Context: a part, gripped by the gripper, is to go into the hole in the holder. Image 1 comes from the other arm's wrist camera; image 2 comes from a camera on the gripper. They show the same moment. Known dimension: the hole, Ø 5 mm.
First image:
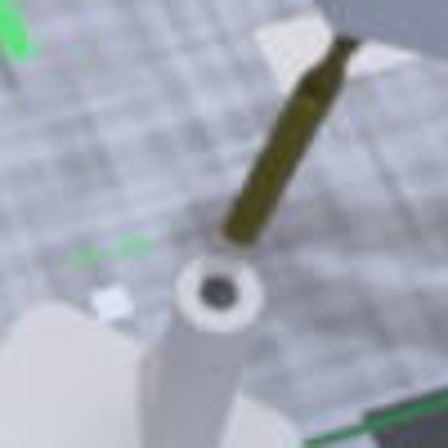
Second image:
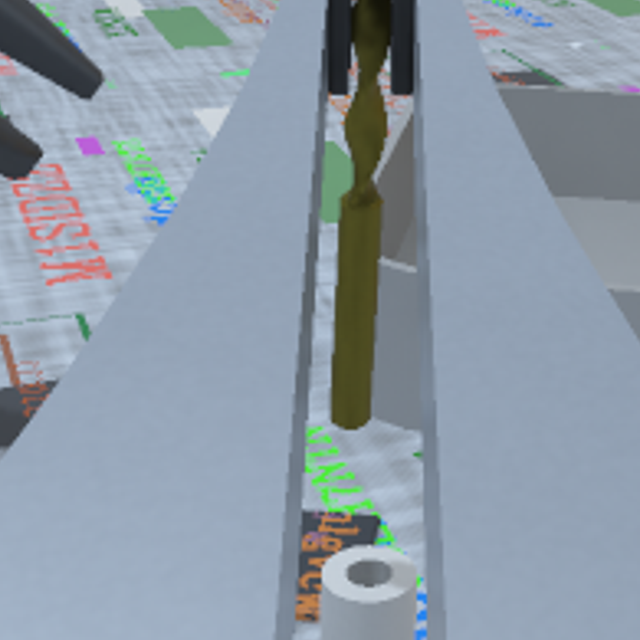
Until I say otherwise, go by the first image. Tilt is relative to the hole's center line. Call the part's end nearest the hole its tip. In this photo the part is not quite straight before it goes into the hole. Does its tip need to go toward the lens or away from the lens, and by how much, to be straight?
Away from the lens, 4°
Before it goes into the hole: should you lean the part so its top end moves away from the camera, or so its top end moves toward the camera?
toward
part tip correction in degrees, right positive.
9
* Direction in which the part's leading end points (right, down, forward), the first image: [-0.22, 0.54, 0.81]
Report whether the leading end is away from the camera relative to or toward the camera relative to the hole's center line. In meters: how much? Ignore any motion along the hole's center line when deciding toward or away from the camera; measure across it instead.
Toward, 0.0023 m
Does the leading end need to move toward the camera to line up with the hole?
No
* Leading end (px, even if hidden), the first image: (239, 232)
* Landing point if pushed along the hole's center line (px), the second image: (347, 572)
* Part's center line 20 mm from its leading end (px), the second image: (358, 251)
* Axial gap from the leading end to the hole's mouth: 0.0174 m
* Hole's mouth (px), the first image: (219, 293)
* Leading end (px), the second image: (349, 419)
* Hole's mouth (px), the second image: (369, 572)
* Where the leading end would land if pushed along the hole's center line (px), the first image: (219, 310)
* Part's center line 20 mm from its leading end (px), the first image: (297, 126)
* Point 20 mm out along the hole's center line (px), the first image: (241, 202)
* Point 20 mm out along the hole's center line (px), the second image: (372, 396)
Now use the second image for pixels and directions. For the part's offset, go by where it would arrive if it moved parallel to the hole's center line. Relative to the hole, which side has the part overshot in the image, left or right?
Left
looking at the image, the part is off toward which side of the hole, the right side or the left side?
the left side
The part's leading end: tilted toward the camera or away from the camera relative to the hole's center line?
Away
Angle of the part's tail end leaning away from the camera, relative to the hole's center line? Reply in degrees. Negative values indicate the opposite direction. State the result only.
-9
